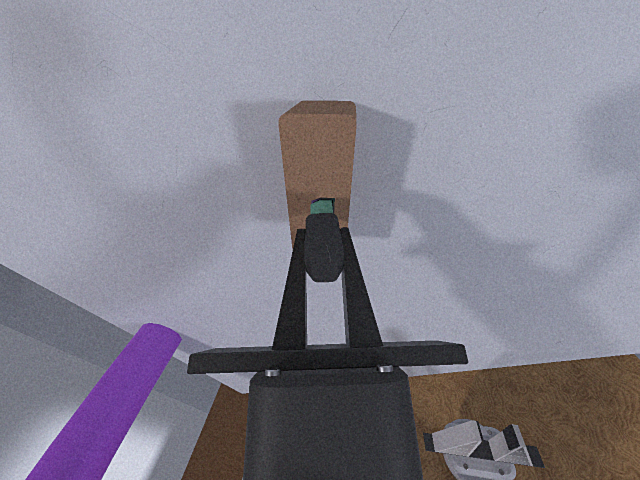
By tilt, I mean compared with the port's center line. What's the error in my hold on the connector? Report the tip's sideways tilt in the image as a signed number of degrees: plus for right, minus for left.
-8.3°

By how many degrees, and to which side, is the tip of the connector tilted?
8.3° to the left

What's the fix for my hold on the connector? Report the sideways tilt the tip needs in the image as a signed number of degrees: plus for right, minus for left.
8.3°

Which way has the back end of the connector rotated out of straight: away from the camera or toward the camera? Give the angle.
Toward the camera, 1.8°

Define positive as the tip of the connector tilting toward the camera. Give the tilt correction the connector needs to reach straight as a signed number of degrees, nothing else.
1.8

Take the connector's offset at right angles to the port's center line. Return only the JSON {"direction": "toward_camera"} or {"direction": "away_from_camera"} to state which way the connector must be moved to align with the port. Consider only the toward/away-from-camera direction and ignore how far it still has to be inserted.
{"direction": "away_from_camera"}
